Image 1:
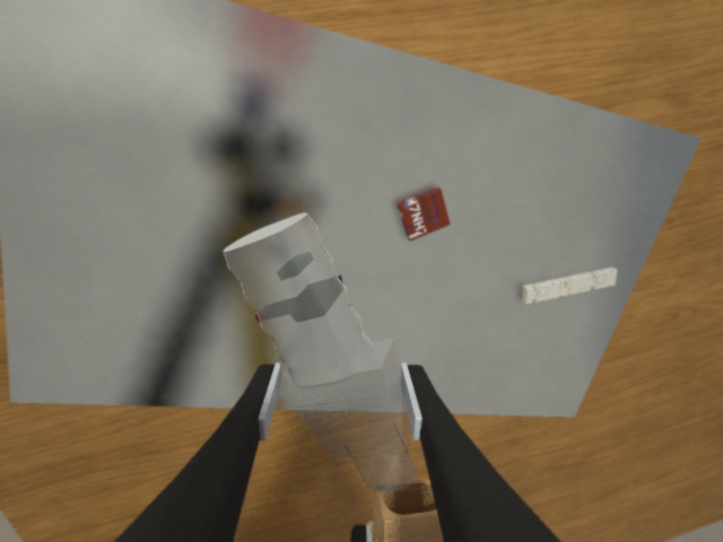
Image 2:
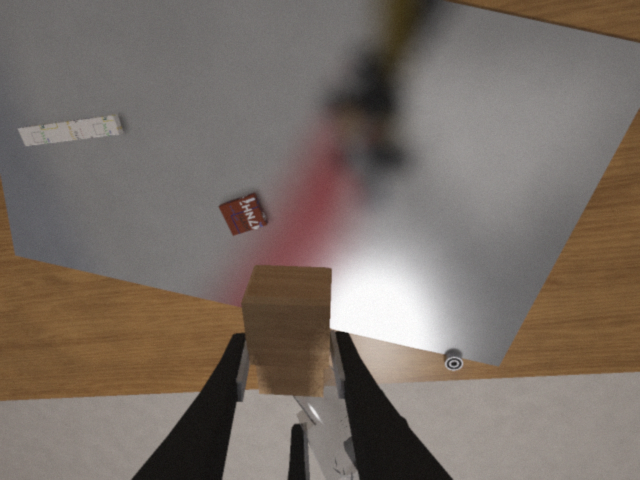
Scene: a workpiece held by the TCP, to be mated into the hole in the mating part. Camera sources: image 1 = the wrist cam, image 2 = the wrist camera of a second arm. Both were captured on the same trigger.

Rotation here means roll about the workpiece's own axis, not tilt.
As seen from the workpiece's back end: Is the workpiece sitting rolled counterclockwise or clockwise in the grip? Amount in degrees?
Clockwise, 22°
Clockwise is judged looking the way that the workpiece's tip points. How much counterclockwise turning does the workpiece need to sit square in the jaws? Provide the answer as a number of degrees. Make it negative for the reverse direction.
+22
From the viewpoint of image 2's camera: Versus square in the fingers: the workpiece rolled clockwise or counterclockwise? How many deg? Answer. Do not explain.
Counterclockwise, 22°
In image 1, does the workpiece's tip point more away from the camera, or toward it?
Away
